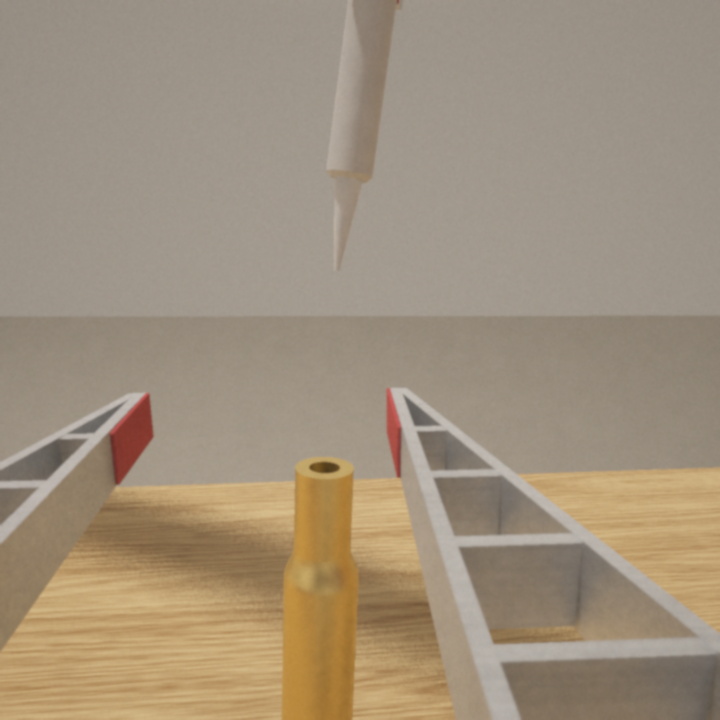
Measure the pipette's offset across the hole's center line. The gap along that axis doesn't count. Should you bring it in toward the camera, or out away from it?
Out away from it
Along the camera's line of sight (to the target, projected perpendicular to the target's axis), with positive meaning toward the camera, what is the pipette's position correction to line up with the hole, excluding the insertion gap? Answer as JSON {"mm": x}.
{"mm": -1.1}
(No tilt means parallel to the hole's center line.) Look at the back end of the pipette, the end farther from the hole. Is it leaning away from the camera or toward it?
Away
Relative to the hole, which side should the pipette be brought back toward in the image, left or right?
Left
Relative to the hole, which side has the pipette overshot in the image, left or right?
Right
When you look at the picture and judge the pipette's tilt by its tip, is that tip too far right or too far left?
The tip is too far left.
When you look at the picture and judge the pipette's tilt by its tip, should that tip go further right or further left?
The tip should go further right.
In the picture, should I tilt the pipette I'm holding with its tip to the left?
No
